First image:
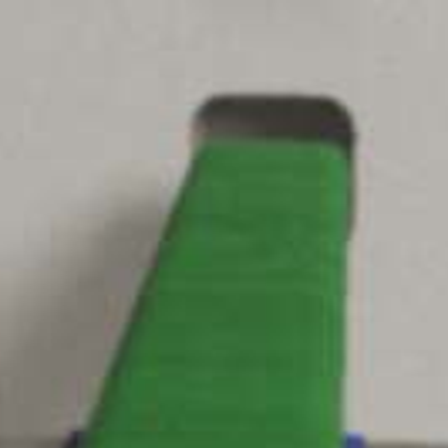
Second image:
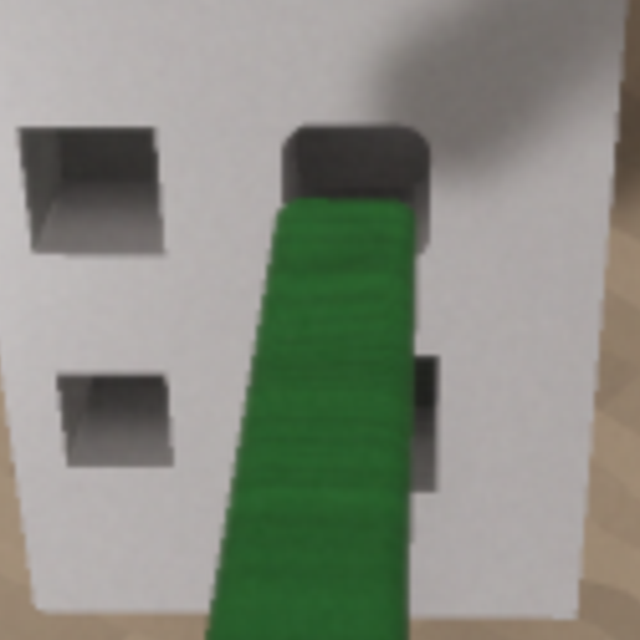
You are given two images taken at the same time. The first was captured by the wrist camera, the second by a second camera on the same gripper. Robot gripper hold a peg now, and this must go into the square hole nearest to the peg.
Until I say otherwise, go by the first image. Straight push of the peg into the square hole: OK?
Yes. It's lined up and straight, so guide it straight in.
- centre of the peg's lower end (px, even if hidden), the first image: [269, 218]
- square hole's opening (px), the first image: [272, 177]
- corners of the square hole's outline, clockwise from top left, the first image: [188, 92], [356, 94], [354, 260], [189, 257]
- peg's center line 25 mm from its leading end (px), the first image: [257, 286]
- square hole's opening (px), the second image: [356, 196]
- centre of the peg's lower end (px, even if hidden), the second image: [346, 261]
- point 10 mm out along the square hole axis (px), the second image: [353, 236]
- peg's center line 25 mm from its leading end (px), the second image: [335, 386]
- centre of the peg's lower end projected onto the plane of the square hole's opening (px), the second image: [352, 192]
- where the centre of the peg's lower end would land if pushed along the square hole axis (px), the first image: [276, 181]
